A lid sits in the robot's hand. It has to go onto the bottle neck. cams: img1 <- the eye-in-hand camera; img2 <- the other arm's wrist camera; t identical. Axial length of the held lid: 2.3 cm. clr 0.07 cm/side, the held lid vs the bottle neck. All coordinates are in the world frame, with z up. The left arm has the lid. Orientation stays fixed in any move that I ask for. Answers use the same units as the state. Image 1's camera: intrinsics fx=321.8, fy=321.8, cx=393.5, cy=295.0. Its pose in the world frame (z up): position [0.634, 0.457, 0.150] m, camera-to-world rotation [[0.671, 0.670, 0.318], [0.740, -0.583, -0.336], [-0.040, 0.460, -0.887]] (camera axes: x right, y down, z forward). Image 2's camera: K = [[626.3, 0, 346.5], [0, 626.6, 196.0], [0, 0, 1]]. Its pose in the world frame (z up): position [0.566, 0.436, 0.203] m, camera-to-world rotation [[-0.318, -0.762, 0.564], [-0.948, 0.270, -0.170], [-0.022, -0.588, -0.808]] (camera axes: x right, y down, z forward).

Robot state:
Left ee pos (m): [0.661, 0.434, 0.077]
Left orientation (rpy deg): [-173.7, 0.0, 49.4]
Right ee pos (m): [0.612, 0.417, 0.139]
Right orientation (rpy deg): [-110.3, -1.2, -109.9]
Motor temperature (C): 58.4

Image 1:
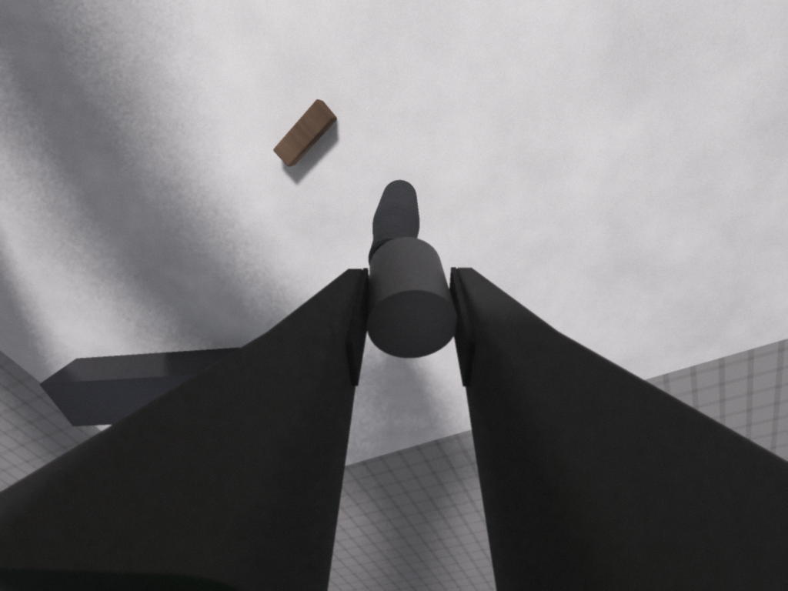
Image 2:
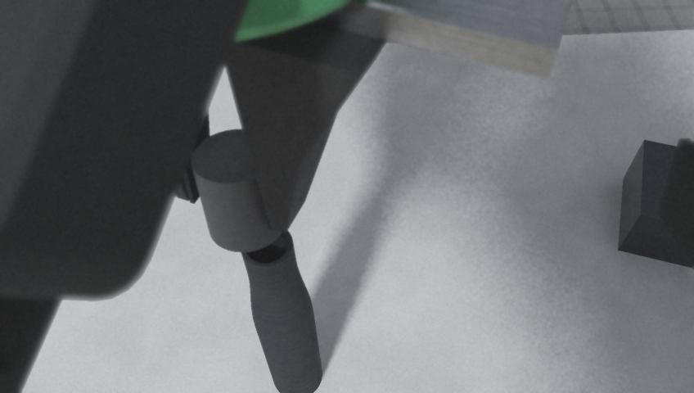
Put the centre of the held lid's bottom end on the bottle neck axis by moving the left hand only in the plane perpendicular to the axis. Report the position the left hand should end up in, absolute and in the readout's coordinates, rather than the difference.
[0.659, 0.430, 0.077]
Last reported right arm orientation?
[-110.3, -1.2, -109.9]
